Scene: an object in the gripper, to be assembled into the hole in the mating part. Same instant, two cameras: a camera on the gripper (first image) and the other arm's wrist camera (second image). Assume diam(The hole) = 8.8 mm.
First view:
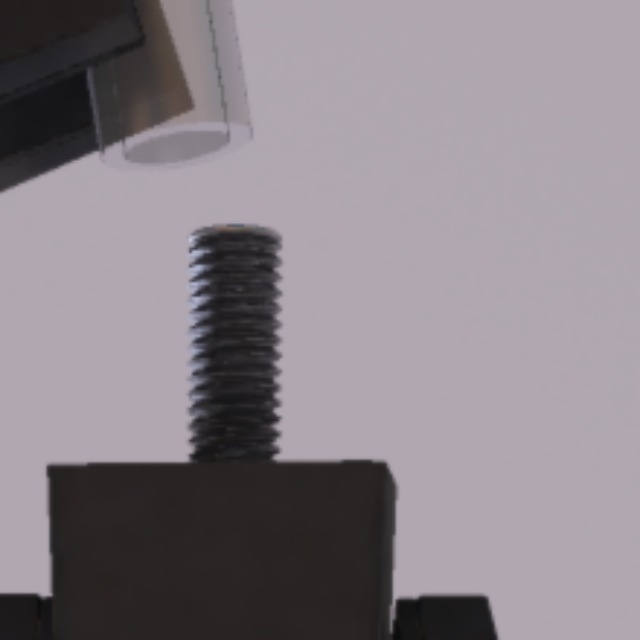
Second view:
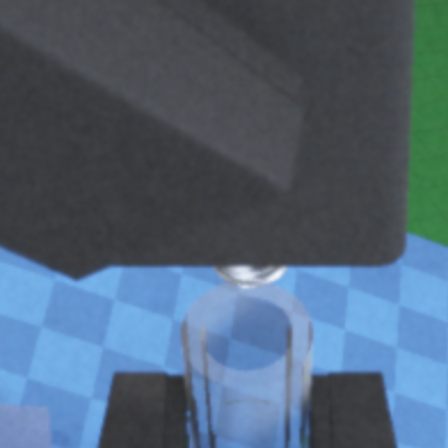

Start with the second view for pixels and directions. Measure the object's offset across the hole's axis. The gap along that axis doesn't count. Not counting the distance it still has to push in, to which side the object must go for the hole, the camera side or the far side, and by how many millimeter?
To the camera side, 3 mm.
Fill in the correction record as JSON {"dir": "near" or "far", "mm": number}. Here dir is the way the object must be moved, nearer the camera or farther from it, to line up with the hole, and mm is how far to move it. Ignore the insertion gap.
{"dir": "near", "mm": 3}
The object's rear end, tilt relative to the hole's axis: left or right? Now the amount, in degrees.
3° left
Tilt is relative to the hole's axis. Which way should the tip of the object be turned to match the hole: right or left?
Left
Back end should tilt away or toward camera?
away
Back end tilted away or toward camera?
toward
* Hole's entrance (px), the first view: [177, 147]
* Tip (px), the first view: [235, 235]
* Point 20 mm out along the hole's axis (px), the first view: [216, 390]
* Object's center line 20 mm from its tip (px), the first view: [233, 479]
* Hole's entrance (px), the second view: [246, 332]
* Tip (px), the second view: [251, 251]
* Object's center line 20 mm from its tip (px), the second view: [235, 118]
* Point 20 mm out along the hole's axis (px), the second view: [243, 189]
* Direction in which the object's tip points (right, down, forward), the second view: [0.05, 0.40, 0.92]
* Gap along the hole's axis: 8 mm
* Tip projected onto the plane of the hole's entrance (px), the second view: [252, 303]
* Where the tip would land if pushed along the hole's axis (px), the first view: [220, 140]
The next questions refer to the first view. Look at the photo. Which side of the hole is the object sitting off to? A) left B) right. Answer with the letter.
B
